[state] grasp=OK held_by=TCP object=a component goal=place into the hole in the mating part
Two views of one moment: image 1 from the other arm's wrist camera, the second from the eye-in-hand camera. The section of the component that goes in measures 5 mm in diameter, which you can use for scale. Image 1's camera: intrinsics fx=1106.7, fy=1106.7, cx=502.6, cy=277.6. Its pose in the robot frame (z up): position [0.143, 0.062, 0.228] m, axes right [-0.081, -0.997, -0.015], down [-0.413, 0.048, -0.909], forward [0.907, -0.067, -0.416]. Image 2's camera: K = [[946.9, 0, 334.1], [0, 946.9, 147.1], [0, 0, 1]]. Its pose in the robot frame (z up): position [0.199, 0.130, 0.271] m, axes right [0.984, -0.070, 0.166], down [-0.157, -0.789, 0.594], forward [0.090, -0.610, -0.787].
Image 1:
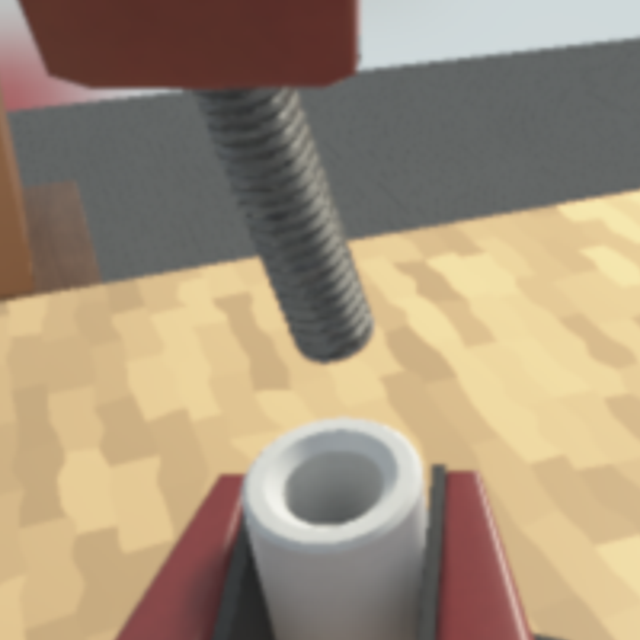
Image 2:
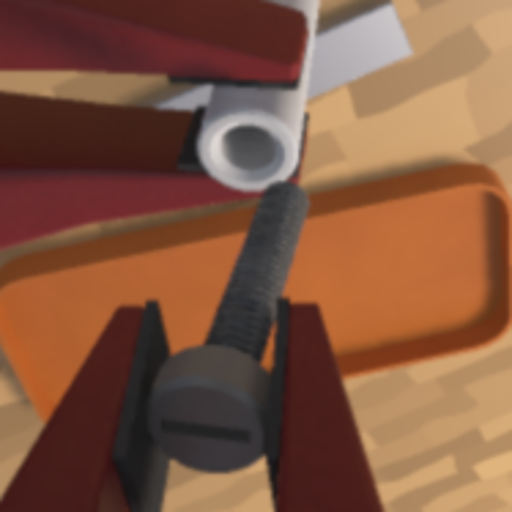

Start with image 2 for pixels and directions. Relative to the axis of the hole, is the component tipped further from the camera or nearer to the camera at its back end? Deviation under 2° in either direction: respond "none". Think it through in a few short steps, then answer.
Tip at [285, 200]
30 mm back along its center line: [212, 412]
If it were straight, that would be at [249, 451]
The difference has a component of 28.2 px nearer to the camera
At about 8.37 px/mm, that's 28.2 / 8.37 = 3.4 mm
Its back end leans asin(3.4 / 30) = 7° that way, so its tip points further from the camera
So: Nearer
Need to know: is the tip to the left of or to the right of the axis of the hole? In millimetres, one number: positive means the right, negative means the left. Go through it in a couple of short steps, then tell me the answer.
Tip at [285, 200], hole at [247, 152]
Gap along the axis ≈ 7.0 mm
Pushed straight in, it lands at [291, 158]
Its miss has a component of 44.8 px to the right
Scale that way ≈ 9.36 px/mm
Offset = 44.8 / 9.36 = 4.8 mm
So: 4.8
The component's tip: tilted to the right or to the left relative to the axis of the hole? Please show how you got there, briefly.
Tip at [285, 200]
30 mm back along its center line: [212, 412]
If it were straight, that would be at [249, 451]
The difference has a component of 44.1 px to the left
At about 13.42 px/mm, that's 44.1 / 13.42 = 3.3 mm
Its back end leans asin(3.3 / 30) = 6° that way, so its tip points to the right
So: Right
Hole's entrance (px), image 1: [331, 476]
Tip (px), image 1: [335, 336]
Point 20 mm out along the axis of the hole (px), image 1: [282, 197]
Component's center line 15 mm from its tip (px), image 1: [259, 131]
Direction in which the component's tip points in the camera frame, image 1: [0.16, 0.73, 0.66]
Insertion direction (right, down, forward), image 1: [0.03, 0.80, 0.60]
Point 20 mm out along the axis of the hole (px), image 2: [219, 284]
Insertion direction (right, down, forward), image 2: [0.05, -0.59, 0.81]
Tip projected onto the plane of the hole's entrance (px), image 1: [349, 420]
